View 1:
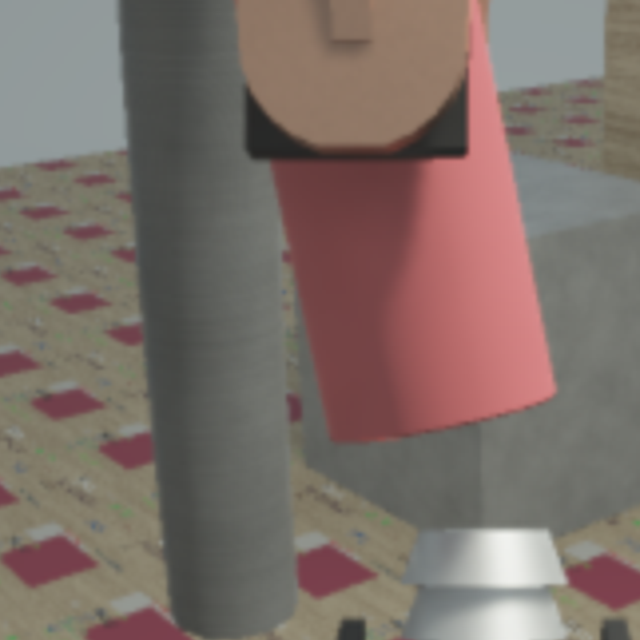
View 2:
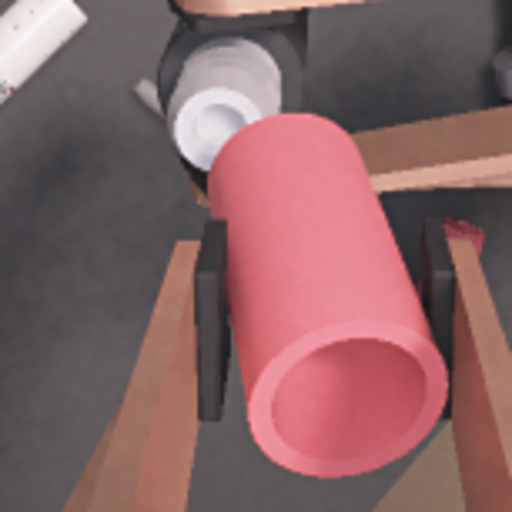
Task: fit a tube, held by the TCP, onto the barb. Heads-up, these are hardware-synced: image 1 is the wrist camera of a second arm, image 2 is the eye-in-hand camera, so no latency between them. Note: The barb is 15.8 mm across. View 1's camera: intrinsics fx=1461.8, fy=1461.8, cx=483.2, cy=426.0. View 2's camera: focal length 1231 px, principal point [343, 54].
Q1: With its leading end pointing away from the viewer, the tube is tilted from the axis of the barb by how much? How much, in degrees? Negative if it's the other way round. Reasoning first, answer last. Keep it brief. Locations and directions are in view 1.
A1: If it were straight, the tube would be seen about 94° from end-on
It's seen about 84° from end-on
Its tail end leans 94 - 84 = 10° toward the viewer, so its leading end points away from the viewer
Final answer: 10

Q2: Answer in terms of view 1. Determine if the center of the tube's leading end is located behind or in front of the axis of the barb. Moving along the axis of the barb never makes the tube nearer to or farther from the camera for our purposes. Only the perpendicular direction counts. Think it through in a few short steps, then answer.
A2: View 1: leading end at [443, 417], barb at [483, 531]
View 2: leading end at [285, 180], barb at [220, 131]
Let g be the gap along the axis, d the offset away from view 1's camera, and s the offset to the right in view 1
s ≈ -3.7 mm
In view 1 it looks 10.1 mm out along the axis: 1.0 g = 10.1
In view 2 it looks 9.8 mm across the axis (right is positive): -0.96 d - 0.29 s = 9.8
Solving: g = 10.1 mm, d = -9.1 mm
Final answer: in front

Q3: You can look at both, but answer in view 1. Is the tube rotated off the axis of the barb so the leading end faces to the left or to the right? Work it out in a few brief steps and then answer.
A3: Leading end at [443, 417]
20 mm back along its center line: [396, 196]
If it were straight, that would be at [443, 197]
The difference has a component of 45.5 px to the left
At about 11.23 px/mm, that's 45.5 / 11.23 = 4.1 mm
Its tail end leans asin(4.1 / 20) = 12° that way, so its leading end points to the right
Final answer: right
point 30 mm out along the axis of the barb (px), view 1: [483, 219]
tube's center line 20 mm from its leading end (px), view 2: [312, 272]
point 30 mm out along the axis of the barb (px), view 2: [199, 218]
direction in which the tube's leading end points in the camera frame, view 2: [-0.20, -0.45, 0.87]
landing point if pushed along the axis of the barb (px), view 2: [287, 153]
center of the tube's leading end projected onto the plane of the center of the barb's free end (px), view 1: [442, 531]

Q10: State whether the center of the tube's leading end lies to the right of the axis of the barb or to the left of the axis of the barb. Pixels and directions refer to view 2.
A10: right

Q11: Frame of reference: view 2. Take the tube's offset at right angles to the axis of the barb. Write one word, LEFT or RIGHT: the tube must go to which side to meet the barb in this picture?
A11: LEFT

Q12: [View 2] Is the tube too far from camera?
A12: Yes
